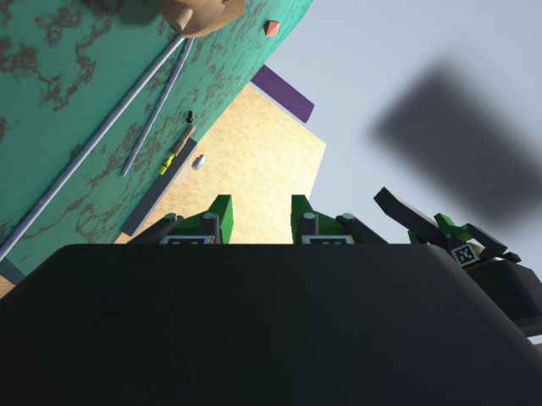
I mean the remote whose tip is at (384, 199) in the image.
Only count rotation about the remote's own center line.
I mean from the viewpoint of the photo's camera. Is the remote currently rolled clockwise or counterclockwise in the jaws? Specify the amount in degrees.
20 degrees counterclockwise
